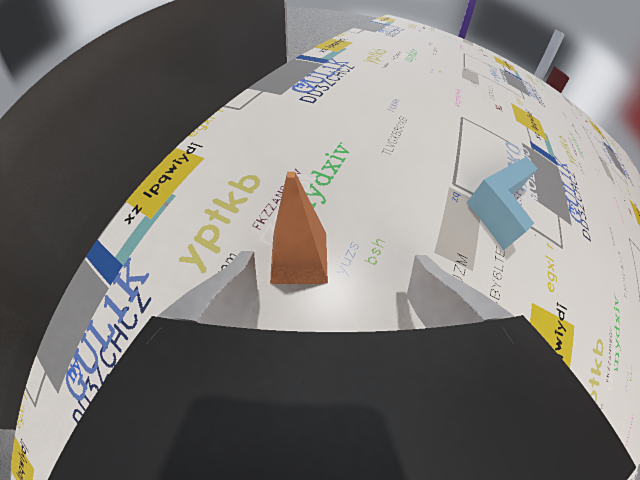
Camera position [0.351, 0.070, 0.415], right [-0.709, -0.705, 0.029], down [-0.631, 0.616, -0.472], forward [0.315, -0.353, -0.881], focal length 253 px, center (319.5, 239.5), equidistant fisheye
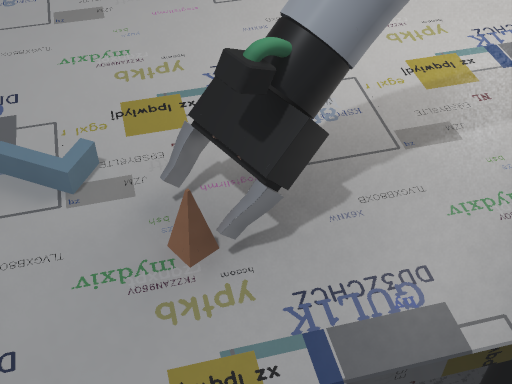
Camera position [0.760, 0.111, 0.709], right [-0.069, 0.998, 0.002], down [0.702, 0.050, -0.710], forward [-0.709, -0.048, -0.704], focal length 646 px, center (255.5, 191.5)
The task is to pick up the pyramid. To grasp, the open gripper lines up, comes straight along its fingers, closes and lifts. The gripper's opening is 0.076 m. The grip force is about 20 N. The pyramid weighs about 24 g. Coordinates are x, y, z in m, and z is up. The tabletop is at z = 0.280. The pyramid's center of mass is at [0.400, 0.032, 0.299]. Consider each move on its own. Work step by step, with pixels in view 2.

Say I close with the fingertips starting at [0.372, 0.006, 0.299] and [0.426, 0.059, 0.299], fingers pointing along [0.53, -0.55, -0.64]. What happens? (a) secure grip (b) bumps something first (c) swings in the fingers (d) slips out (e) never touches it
Open fingertips: [166, 206] and [219, 257]
Their height above the table: 0.019 m
Way in: clear.
The fingers overlap it by 0.019 m from their tips.
Width at the pads: 0.027 m
Once gripped, the pads press on it about 10° from head-on.
Weight: about 24 g
Center of mass: [191, 232]
The pads can hold that.
Answer: a

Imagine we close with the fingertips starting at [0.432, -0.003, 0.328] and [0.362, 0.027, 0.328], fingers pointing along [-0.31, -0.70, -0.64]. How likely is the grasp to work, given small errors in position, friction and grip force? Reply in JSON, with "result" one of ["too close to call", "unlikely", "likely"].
Open fingertips: [138, 235] and [189, 176]
Their height above the table: 0.048 m
Way in: clear.
The fingers overlap it by 0.030 m from their tips.
Width at the pads: 0.012 m
Once gripped, the pads press on it about 20° from head-on.
Weight: about 24 g
Center of mass: [191, 232]
The pads can hold that.
Answer: {"result": "likely"}
